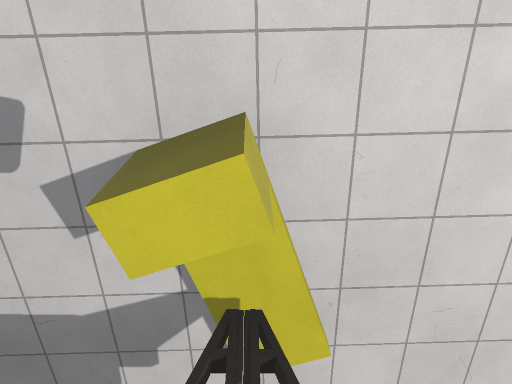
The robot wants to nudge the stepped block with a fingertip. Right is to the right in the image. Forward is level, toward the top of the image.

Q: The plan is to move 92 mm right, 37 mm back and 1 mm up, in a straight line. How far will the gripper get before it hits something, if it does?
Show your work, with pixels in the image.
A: Path of the gripper's tip: (243, 316) to (449, 378)
Height above the table: 22 mm to 23 mm
Nothing is in the way.
Answer: All the way
